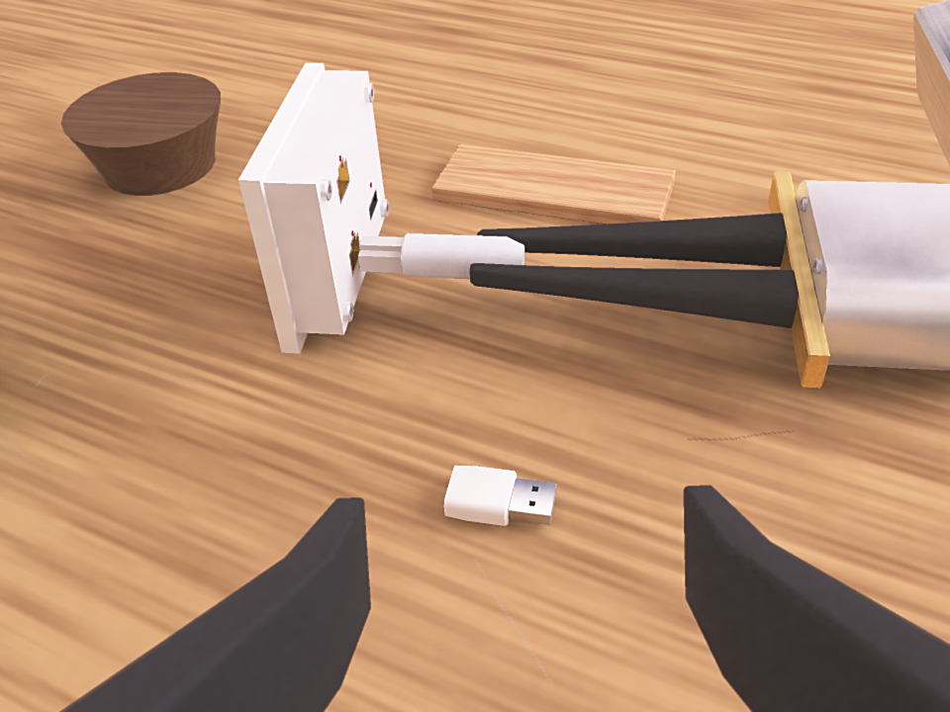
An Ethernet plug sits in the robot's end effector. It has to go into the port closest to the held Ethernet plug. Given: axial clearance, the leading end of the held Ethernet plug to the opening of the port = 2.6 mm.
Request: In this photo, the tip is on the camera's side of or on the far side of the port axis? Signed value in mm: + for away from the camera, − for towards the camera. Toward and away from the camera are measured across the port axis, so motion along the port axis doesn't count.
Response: 0.0
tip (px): x=362, y=253
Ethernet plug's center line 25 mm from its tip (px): x=433, y=256
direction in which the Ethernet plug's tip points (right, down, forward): [-0.99, -0.05, 0.13]
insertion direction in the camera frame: [-0.99, -0.05, 0.13]
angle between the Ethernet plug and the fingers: 0°
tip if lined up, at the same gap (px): x=362, y=253
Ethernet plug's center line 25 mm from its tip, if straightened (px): x=433, y=256
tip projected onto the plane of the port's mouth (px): x=355, y=253
